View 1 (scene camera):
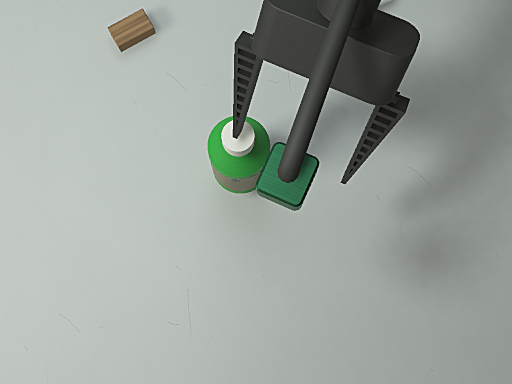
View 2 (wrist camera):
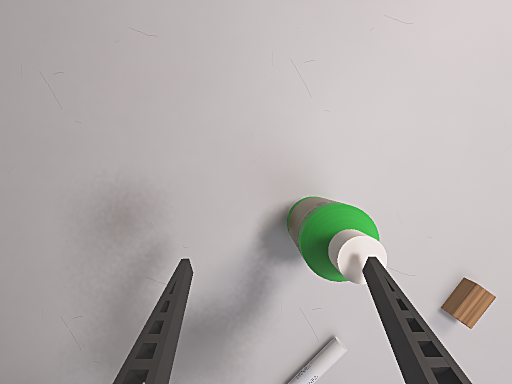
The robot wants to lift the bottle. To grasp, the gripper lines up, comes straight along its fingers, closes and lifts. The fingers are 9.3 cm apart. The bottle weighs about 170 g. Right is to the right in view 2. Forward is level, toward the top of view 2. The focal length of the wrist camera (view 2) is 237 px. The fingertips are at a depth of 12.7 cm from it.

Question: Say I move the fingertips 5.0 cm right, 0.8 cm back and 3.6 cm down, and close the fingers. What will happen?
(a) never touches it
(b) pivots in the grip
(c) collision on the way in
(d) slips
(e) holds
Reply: e

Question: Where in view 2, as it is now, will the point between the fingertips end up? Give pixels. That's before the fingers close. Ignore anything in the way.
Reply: (347, 258)

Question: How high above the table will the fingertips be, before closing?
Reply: 9.2 cm

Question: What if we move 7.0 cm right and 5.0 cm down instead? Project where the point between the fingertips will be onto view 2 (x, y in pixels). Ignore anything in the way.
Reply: (365, 241)

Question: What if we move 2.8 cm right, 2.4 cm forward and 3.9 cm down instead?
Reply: (313, 210)

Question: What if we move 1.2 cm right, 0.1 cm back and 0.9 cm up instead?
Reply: (304, 272)

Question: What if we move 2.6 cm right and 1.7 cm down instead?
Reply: (318, 255)
